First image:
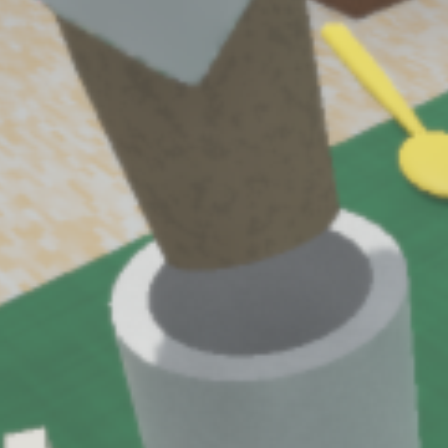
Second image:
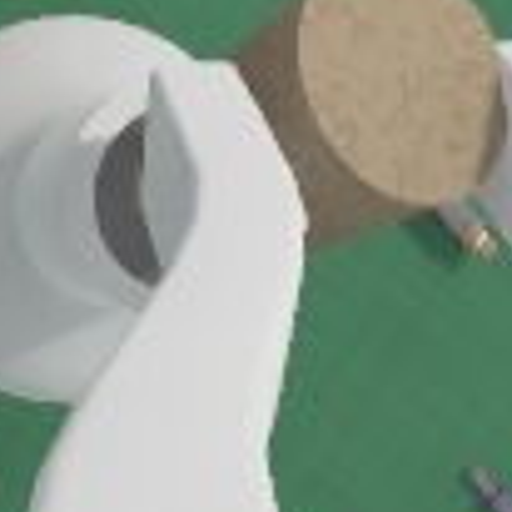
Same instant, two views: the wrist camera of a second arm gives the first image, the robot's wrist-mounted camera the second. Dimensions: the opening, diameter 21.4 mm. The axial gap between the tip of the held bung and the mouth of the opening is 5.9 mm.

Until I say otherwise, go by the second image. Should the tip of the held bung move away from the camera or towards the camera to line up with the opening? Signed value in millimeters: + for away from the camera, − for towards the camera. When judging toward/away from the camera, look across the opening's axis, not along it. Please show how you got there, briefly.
The second image: leading end at [203, 193], opening at [186, 196]
The first image: leading end at [252, 231], opening at [261, 283]
Let g be the gap along the axis, d the offset away from the second image's camera, and s the offset downward in the second image
s ≈ -0.2 mm
In the second image it looks 1.8 mm out along the axis: 0.28 g + 0.96 d = 1.8
In the first image it looks 4.9 mm out along the axis: 0.81 g + 0.57 d - 0.16 s = 4.9
Solving: g = 5.9 mm, d = 0.2 mm
So: -0.2
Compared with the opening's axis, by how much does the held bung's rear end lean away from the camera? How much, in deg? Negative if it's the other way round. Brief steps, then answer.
Leading end at [203, 193]
30 mm back along its center line: [362, 101]
If it were straight, that would be at [308, 179]
The difference has a component of 69.7 px away from the camera
At about 10.75 px/mm, that's 69.7 / 10.75 = 6.5 mm
Its rear end leans asin(6.5 / 30) = 13° that way, so its leading end points towards the camera
So: 13
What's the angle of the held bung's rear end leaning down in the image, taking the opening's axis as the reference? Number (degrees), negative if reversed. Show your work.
Leading end at [203, 193]
30 mm back along its center line: [362, 101]
If it were straight, that would be at [308, 179]
The difference has a component of 71.4 px up in the image
At about 12.01 px/mm, that's 71.4 / 12.01 = 5.9 mm
Its rear end leans asin(5.9 / 30) = 11° that way, so its leading end points down in the image
So: -11
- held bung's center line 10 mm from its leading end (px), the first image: [221, 130]
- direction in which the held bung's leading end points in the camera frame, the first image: [0.21, 0.90, 0.38]
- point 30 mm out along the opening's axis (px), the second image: [281, 185]
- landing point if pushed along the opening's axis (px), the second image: [188, 195]
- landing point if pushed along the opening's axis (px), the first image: [259, 282]
